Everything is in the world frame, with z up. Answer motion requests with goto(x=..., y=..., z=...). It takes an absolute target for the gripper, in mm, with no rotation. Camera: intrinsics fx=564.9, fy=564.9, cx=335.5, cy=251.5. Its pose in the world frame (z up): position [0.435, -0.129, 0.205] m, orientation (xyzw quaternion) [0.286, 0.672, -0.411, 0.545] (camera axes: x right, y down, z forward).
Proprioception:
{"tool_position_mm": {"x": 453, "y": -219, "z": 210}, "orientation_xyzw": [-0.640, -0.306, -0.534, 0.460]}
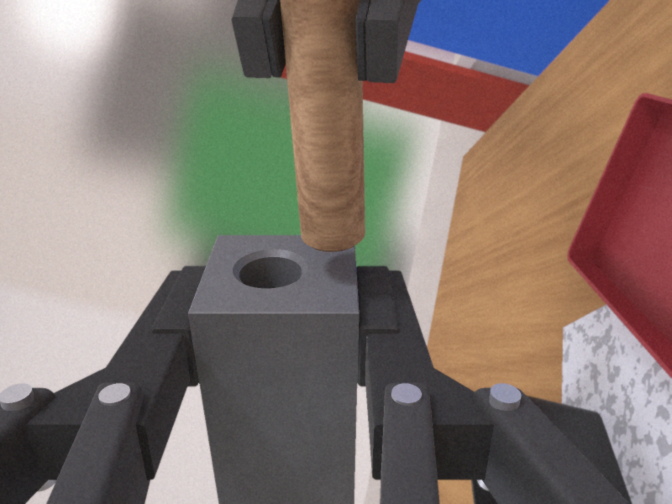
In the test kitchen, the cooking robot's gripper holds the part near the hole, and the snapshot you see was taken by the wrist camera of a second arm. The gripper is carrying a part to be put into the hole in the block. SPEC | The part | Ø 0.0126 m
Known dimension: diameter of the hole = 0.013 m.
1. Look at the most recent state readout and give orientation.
[-0.640, -0.306, -0.534, 0.460]
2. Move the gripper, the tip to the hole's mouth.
goto(x=464, y=-220, z=221)
